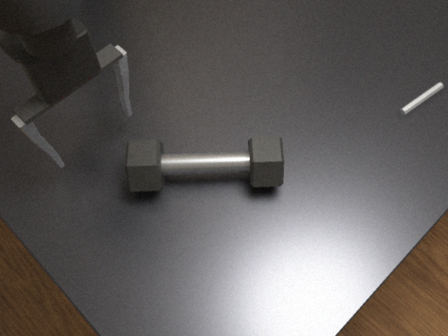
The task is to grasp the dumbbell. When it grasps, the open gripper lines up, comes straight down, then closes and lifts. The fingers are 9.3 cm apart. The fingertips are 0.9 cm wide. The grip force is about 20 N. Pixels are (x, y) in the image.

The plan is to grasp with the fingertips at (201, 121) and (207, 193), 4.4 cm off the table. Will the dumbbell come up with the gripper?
No.
